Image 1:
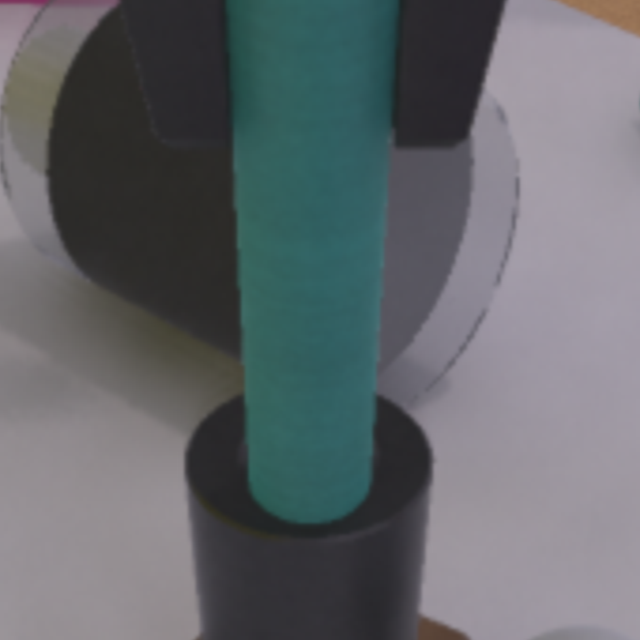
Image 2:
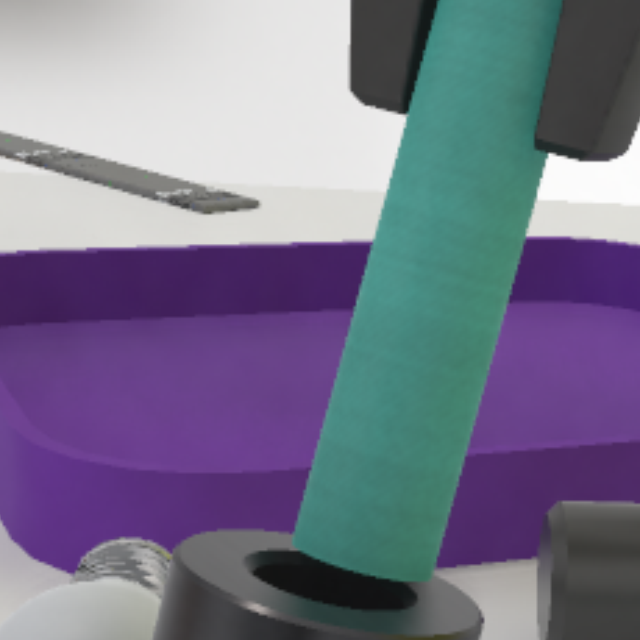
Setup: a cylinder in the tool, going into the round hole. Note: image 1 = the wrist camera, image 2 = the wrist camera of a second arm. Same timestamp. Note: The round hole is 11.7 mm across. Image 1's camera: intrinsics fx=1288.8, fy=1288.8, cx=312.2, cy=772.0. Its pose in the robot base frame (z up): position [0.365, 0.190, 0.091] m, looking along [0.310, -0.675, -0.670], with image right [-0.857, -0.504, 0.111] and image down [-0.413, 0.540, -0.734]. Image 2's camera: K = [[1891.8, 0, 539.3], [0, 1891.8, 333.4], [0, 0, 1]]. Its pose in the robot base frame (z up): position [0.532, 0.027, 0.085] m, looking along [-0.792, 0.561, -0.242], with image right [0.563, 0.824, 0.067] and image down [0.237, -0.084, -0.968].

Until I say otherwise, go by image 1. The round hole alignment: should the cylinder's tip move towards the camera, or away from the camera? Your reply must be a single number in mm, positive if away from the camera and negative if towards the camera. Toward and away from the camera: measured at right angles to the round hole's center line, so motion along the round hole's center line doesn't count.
4.6

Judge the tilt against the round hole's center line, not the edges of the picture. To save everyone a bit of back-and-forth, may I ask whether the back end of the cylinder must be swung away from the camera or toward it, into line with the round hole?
Away

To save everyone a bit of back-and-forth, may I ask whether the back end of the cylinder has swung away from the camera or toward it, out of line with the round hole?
Toward
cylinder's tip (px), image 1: (309, 478)
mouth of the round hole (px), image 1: (308, 454)
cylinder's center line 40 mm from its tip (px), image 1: (312, 35)
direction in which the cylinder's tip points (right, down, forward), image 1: [-0.01, 0.54, 0.84]
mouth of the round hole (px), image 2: (331, 579)
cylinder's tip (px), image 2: (361, 559)
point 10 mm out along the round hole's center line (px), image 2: (362, 451)
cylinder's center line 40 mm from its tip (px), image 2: (499, 55)
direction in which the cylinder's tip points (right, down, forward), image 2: [-0.27, 0.96, 0.04]
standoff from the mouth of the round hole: 1.0 mm
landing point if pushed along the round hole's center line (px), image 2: (359, 571)
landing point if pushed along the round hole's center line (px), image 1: (309, 486)
